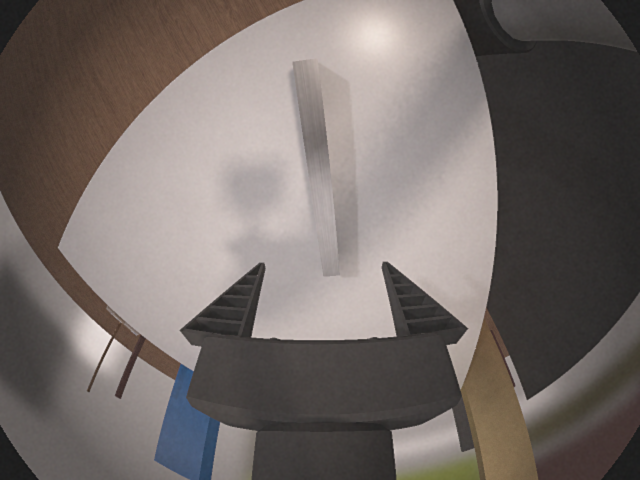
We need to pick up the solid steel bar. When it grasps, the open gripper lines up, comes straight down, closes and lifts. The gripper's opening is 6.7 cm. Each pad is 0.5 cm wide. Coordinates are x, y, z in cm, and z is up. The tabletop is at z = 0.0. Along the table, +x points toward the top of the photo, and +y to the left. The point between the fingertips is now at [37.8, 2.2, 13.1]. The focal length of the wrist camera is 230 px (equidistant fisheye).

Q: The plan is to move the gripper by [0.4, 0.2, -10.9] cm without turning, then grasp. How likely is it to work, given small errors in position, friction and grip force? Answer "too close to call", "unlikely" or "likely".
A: too close to call

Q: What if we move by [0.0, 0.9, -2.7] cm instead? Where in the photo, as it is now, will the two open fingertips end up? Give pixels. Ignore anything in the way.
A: [260, 238] and [361, 237]

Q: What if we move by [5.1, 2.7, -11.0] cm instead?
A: [256, 139] and [331, 136]

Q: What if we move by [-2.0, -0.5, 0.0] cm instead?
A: [277, 289] and [383, 288]

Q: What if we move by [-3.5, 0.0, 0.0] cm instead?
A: [273, 303] and [372, 302]

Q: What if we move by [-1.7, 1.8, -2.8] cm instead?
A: [251, 256] and [344, 255]

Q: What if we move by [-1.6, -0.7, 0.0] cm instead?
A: [279, 284] and [388, 283]

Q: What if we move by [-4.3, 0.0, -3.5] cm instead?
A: [281, 276] and [364, 275]

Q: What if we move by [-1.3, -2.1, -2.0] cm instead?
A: [305, 260] and [402, 258]
